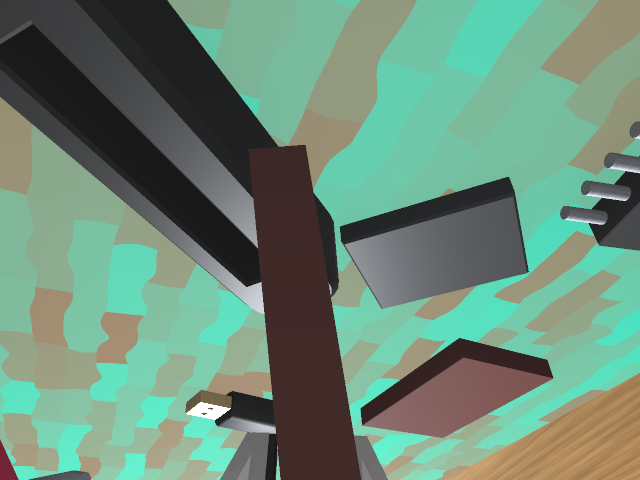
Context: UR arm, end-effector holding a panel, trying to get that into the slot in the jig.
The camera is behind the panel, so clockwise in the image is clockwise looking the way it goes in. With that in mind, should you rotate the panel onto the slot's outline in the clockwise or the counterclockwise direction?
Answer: Rotate it in the counterclockwise direction.

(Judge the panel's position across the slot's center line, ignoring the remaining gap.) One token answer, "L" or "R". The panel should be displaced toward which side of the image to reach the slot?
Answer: L

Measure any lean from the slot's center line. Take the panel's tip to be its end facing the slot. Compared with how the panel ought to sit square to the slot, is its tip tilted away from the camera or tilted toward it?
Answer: Toward it

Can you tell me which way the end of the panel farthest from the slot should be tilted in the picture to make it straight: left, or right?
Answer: Left

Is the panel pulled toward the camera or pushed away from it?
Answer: pushed

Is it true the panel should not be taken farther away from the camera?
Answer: Yes

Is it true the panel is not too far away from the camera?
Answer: No
